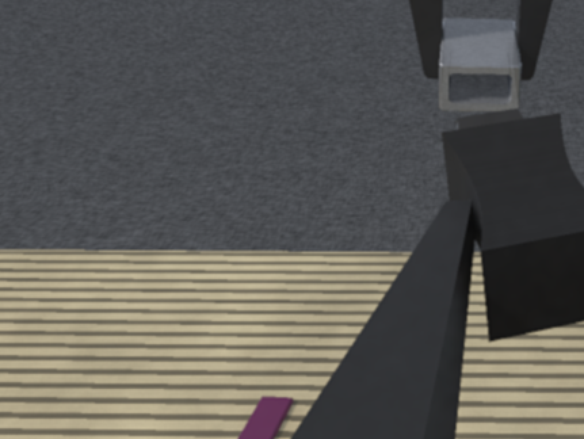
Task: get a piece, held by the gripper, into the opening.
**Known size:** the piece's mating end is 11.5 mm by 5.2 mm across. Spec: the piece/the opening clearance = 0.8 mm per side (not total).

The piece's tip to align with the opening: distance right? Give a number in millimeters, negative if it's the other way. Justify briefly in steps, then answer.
Tip at (488, 125), opening at (480, 88)
Gap along the axis ≈ 24.4 mm
Pushed straight in, it lands at (485, 71)
Its miss has a component of 6.4 px right
Scale that way ≈ 4.84 px/mm
Offset = 6.4 / 4.84 = 1.3 mm
So: -1.3
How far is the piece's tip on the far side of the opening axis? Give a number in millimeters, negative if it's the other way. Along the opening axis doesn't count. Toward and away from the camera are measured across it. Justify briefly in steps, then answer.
Tip at (488, 125), opening at (480, 88)
Gap along the axis ≈ 24.4 mm
Pushed straight in, it lands at (485, 71)
Its miss has a component of 17.3 px closer to the camera
Scale that way ≈ 4.43 px/mm
Offset = 17.3 / 4.43 = 3.9 mm
So: -3.9
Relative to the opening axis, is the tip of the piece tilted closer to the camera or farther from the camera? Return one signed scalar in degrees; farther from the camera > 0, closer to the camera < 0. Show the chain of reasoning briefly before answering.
Tip at (488, 125)
30 mm back along its center line: (529, 219)
If it were straight, that would be at (492, 219)
The difference has a component of 3.5 px farther from the camera
At about 5.76 px/mm, that's 3.5 / 5.76 = 0.6 mm
Its back end leans asin(0.6 / 30) = 1° that way, so its tip points closer to the camera
So: -1
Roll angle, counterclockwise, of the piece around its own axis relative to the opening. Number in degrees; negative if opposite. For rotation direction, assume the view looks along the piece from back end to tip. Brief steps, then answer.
Across its tip, its midline runs from (458, 130) to (518, 120)
Matched to the opening, that would run from (457, 127) to (518, 123)
So it's rolled about 6° counterclockwise
So: 6
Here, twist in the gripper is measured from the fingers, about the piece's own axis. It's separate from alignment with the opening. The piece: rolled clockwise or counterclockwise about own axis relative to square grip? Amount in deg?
0 deg
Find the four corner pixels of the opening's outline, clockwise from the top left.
(448, 73), (512, 74), (510, 104), (448, 103)
